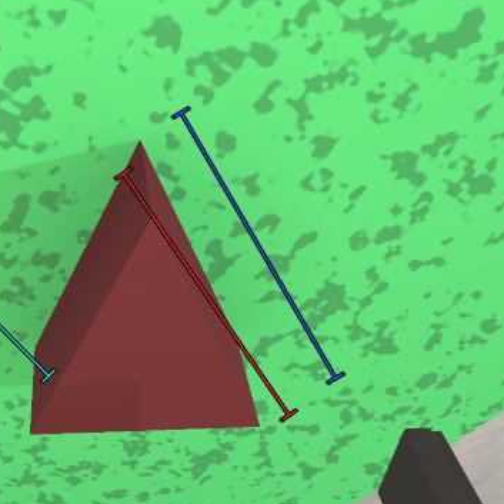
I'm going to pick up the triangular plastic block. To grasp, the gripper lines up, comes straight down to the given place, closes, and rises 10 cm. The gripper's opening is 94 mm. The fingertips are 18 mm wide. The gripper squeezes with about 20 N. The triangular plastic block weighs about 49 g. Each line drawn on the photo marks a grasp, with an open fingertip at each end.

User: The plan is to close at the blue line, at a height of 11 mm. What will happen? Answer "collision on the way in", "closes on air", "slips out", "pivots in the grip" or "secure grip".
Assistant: closes on air
